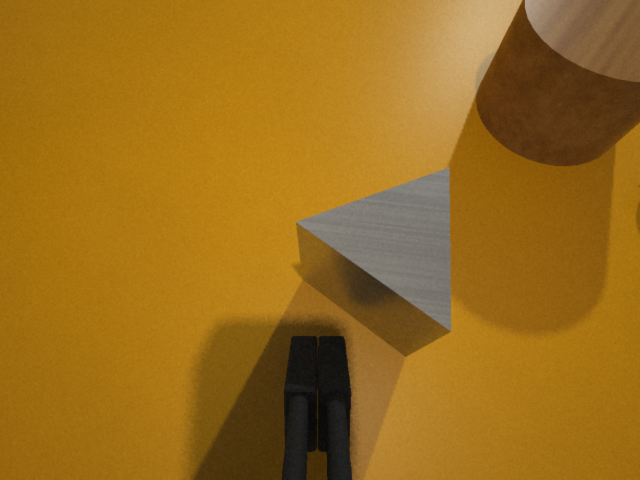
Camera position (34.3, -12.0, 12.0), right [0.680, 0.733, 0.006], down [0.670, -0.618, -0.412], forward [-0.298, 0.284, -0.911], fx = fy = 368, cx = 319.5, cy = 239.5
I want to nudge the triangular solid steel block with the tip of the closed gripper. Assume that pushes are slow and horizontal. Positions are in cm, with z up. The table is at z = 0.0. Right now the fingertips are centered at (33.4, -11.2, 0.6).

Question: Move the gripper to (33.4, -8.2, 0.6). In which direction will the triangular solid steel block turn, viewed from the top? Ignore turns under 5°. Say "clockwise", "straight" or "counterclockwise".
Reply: counterclockwise

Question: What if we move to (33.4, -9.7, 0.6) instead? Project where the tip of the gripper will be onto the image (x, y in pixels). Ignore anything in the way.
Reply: (350, 326)

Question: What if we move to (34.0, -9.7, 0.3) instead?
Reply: (365, 344)
